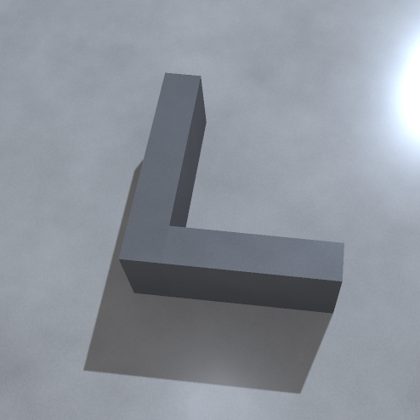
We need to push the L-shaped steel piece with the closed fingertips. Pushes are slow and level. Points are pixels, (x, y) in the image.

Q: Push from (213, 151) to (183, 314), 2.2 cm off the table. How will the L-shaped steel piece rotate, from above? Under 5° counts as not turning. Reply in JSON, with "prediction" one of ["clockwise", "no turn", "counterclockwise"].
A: {"prediction": "no turn"}
